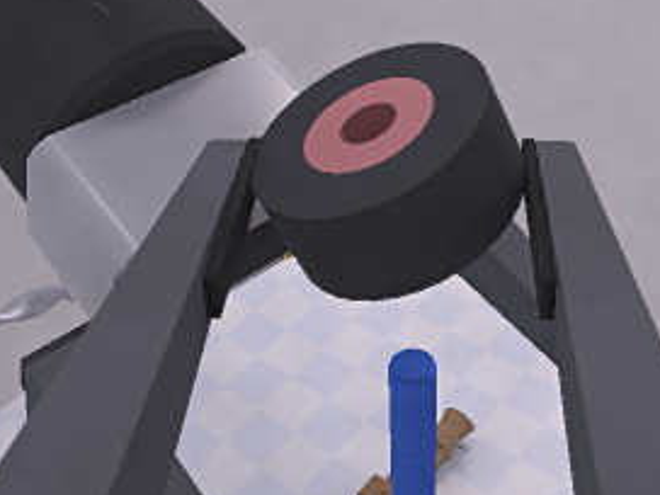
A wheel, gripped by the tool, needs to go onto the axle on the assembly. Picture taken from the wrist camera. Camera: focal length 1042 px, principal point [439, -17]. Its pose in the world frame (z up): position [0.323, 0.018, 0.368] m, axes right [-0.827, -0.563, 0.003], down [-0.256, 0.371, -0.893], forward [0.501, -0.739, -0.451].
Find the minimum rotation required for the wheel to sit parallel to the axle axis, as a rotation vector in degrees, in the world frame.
[14, -16, 0]
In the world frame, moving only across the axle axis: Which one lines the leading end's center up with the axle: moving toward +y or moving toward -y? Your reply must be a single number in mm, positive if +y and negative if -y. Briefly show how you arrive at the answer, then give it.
Move to the right ≈ -0.3 mm, along [-0.81, -0.59, 0.00]
Move further from the camera ≈ -4.6 mm, along [0.59, -0.81, 0.00]
y: -0.3 × -0.59 + -4.6 × -0.81 = 3.9 mm
Answer: 3.9
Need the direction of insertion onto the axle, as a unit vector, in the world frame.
[0.00, 0.00, -1.00]
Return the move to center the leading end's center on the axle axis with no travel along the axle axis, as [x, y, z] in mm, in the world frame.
[-2.5, 3.9, 0.0]
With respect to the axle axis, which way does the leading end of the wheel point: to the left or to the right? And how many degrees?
right, 22°
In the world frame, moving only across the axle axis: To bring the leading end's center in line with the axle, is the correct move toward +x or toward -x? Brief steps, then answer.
Move to the right ≈ -0.3 mm, along [-0.81, -0.59, 0.00]
Move further from the camera ≈ -4.6 mm, along [0.59, -0.81, 0.00]
x: -0.3 × -0.81 + -4.6 × 0.59 = -2.5 mm
Answer: -x
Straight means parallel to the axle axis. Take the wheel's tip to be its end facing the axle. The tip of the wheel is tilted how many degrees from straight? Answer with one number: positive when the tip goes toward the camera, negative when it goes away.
-2°
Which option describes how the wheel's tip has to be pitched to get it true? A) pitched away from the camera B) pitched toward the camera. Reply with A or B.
B
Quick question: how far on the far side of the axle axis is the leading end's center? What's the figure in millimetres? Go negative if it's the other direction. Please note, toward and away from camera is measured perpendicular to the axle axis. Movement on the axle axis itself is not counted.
4.6
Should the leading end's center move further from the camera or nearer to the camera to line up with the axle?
nearer
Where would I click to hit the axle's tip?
[412, 363]
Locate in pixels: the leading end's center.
[412, 206]
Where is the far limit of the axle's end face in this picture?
[412, 348]
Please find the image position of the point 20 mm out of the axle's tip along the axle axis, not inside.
[411, 278]
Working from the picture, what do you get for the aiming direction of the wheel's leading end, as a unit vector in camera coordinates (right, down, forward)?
[0.37, 0.81, 0.46]
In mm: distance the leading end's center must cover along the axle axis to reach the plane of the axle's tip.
31.9 mm
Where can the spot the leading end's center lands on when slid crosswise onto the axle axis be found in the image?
[410, 223]
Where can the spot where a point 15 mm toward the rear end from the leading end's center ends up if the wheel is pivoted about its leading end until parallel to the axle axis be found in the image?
[411, 132]
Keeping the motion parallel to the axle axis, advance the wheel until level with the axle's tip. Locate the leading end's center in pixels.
[413, 344]
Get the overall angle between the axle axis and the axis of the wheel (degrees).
22°
